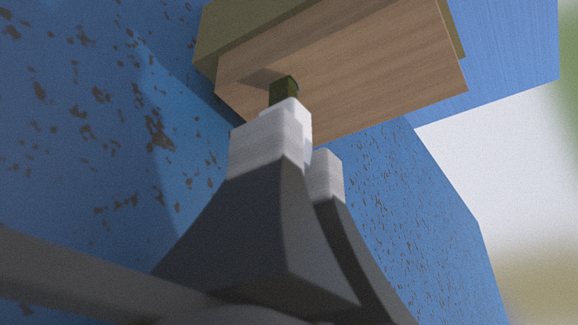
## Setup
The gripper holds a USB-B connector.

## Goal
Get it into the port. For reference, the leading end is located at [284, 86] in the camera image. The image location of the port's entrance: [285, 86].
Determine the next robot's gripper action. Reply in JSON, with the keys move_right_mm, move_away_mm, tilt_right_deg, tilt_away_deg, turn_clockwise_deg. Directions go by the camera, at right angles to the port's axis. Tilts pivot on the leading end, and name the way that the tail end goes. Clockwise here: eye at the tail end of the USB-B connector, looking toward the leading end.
{"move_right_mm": 0.2, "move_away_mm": 0.1, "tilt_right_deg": 0, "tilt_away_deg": 0, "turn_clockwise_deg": 3}
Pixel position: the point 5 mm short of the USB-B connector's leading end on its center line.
[284, 97]
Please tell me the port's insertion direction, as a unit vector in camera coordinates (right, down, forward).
[0.00, -0.83, 0.56]
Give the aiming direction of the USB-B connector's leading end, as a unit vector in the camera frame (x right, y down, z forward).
[0.00, -0.83, 0.56]
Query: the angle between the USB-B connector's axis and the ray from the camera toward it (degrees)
45.0
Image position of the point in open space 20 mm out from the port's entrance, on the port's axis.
[285, 132]
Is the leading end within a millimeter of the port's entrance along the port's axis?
Yes
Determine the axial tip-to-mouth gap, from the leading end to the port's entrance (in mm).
0
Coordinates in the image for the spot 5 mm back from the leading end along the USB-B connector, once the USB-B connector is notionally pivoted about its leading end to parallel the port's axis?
[284, 97]
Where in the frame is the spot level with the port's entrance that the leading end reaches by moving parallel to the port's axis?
[284, 86]
